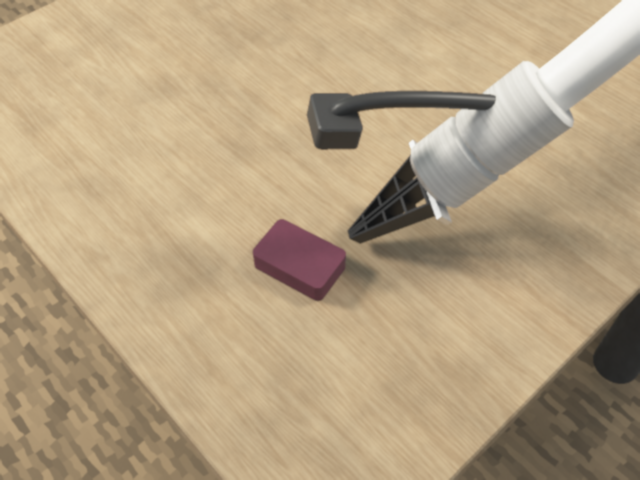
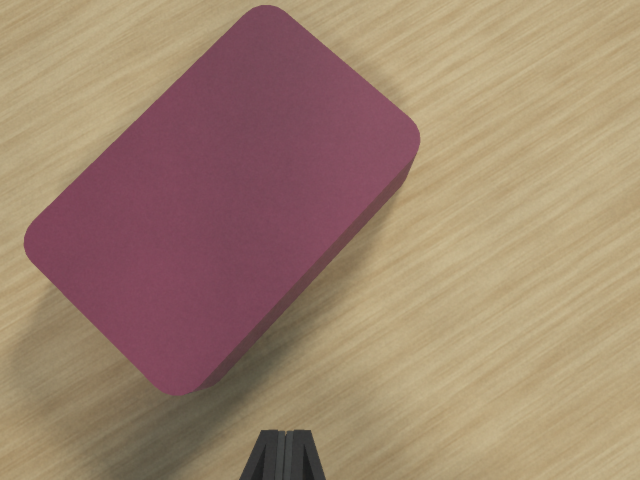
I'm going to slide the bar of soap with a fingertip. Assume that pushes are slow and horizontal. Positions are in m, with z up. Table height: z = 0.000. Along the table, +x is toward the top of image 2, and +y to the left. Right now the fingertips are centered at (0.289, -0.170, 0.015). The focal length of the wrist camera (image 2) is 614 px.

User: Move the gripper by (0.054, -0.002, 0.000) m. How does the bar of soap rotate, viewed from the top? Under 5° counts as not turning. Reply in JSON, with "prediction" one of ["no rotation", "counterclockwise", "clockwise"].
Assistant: {"prediction": "counterclockwise"}

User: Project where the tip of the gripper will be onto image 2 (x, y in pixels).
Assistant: (297, 212)

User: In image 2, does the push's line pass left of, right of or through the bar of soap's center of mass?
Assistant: Right of it
